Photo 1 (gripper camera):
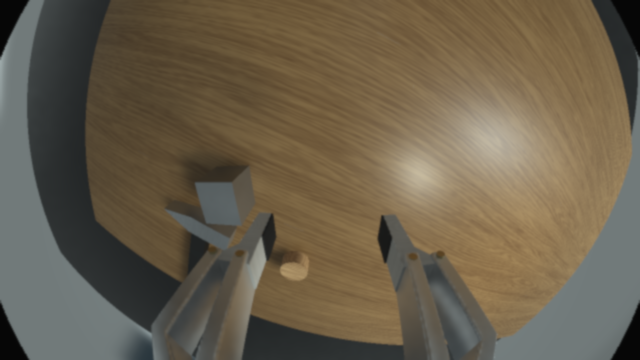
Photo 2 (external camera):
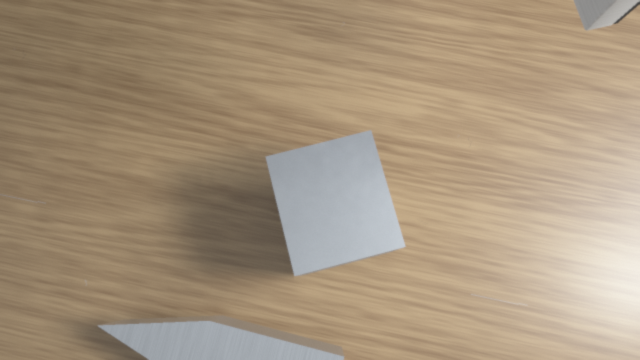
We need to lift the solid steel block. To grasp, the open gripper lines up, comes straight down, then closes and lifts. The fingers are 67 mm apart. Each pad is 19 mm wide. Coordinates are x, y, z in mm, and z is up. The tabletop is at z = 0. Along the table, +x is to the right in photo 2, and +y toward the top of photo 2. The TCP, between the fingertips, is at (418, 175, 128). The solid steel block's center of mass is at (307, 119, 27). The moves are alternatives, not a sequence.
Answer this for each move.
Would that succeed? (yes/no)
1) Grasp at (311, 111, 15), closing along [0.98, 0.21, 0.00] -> yes
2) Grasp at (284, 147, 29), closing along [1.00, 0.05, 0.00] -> no
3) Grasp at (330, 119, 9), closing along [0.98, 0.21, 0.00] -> no
